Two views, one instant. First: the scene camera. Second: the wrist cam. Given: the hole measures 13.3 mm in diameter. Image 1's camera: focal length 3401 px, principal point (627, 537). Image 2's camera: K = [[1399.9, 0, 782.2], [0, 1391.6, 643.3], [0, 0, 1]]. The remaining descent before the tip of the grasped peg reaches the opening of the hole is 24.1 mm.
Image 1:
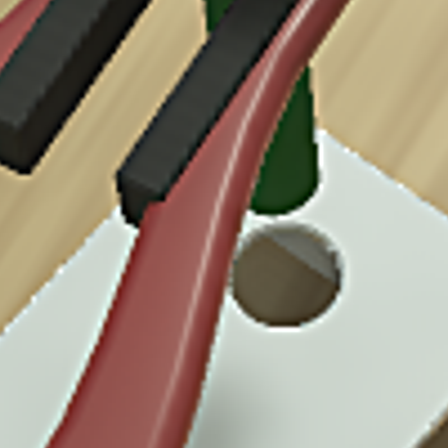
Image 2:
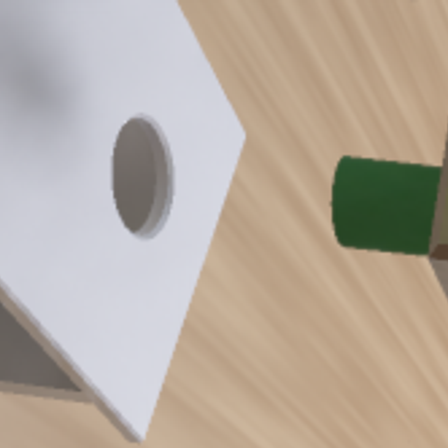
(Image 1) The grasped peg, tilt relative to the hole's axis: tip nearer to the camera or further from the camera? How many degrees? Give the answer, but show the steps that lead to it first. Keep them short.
If it were straight, the grasped peg would be seen about 29° from end-on
It's seen about 33° from end-on
Its tail end leans 33 - 29 = 4° further from the camera, so its tip points nearer to the camera
Answer: nearer, 4°
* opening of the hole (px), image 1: (285, 275)
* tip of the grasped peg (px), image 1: (273, 177)
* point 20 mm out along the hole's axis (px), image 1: (276, 194)
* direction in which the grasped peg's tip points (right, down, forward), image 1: [-0.03, 0.45, 0.89]
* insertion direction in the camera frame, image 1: [-0.04, 0.38, 0.92]
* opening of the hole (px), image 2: (144, 177)
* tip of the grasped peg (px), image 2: (345, 202)
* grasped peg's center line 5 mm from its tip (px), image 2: (388, 206)
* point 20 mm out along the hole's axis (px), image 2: (310, 198)
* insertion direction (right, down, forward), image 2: [-0.99, -0.14, 0.04]
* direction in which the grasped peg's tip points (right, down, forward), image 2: [-0.99, -0.10, -0.03]
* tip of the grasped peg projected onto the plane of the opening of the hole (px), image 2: (144, 176)
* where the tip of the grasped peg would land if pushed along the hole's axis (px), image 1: (284, 275)
